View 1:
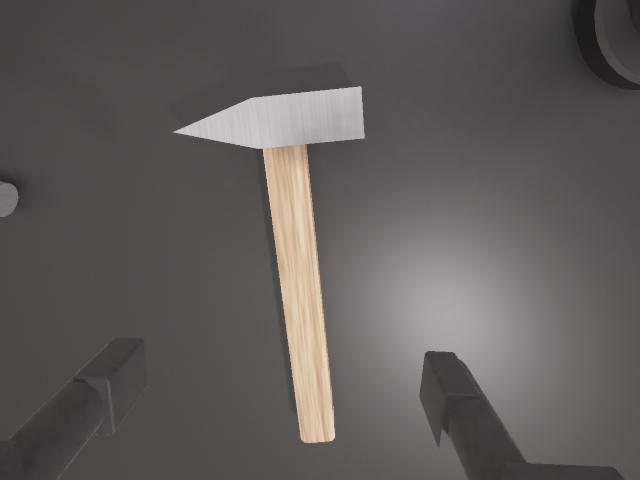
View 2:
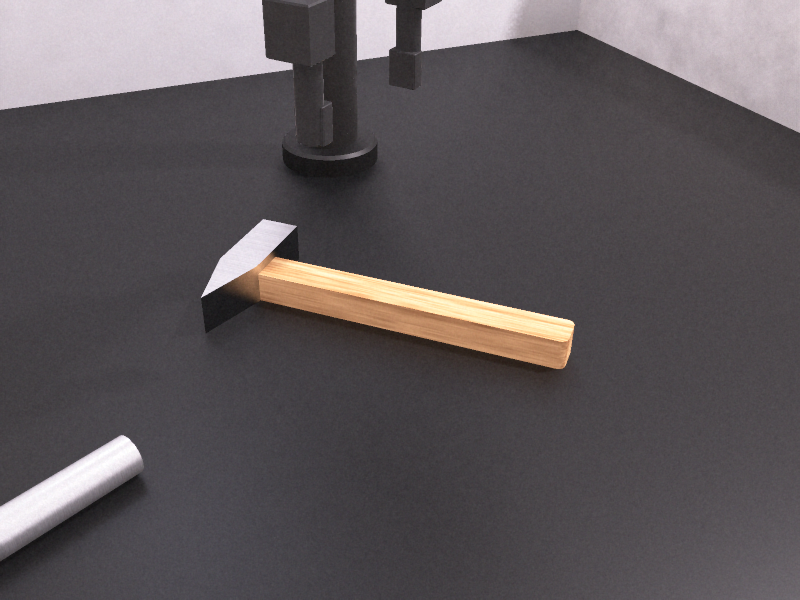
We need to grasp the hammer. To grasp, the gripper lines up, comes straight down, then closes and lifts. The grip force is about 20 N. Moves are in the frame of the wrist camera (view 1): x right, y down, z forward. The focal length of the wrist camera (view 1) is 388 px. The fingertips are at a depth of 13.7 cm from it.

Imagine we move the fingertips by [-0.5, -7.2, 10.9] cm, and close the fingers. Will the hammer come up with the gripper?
No

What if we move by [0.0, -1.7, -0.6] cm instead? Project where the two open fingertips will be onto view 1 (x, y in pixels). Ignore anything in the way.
[138, 316] and [426, 329]

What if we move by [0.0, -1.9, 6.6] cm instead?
[203, 286] and [388, 294]

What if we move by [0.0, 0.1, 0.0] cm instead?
[146, 365] and [421, 377]
